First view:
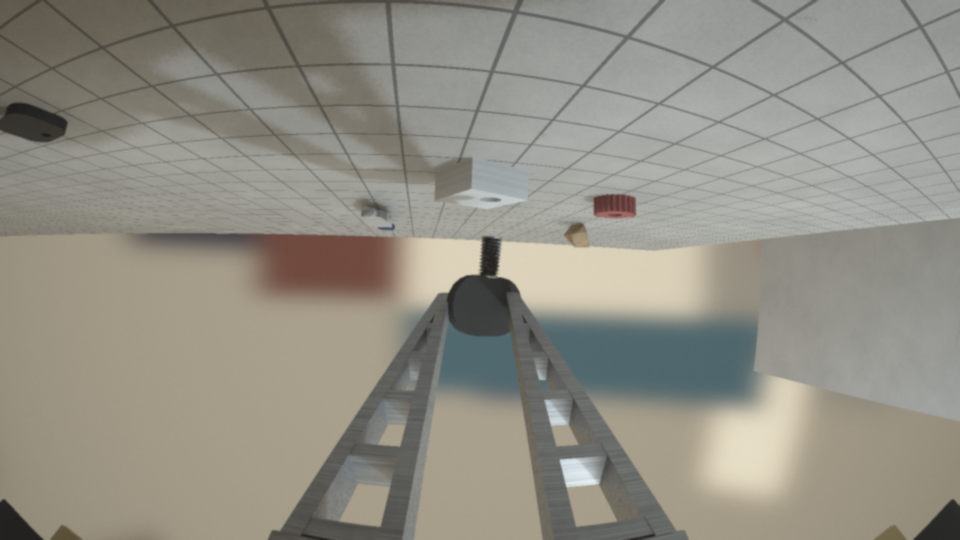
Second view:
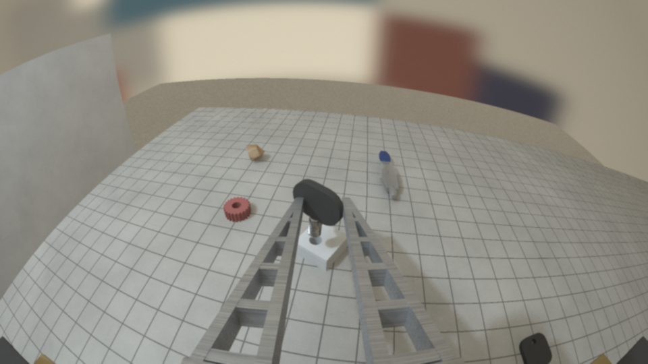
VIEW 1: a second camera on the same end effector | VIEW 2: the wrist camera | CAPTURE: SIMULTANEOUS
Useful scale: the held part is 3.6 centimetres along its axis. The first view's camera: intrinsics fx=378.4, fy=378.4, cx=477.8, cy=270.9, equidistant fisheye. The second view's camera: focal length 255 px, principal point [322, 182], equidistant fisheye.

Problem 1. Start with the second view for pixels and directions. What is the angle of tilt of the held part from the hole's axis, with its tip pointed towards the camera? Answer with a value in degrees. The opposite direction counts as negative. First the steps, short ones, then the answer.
If it were straight, the held part would be seen about 43° from end-on
It's seen about 41° from end-on
Its tail end leans 43 - 41 = 2° closer to the camera, so its tip points farther from the camera
=> -2

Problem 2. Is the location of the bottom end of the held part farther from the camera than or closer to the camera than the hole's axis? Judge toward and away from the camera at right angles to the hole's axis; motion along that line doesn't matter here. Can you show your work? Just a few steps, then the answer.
The second view: tip at [314, 233], hole at [315, 240]
The first view: tip at [492, 237], hole at [490, 199]
Let g be the gap along the axis, d the offset away from the second view's camera, and s the offset to the right in the second view
s ≈ -0.8 mm
In the second view it looks 4.0 mm out along the axis: 0.66 g + 0.75 d = 4.0
In the first view it looks 13.4 mm out along the axis: 0.98 g + 0.21 d = 13.4
Solving: g = 15.4 mm, d = -8.3 mm
=> Closer
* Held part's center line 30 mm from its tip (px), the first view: [484, 320]
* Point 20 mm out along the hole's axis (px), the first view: [489, 251]
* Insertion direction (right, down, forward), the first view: [0.03, -1.00, 0.02]
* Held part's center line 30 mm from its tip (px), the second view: [318, 195]
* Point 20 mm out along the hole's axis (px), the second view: [315, 218]
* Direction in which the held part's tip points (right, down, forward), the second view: [-0.09, 0.79, 0.61]
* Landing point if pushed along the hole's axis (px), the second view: [314, 249]
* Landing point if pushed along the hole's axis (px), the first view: [493, 195]

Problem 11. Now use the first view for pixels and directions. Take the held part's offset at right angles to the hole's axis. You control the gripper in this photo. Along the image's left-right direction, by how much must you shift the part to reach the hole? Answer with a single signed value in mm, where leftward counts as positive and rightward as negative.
+1.0 mm

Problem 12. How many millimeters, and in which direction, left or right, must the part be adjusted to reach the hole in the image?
1.0 mm, left
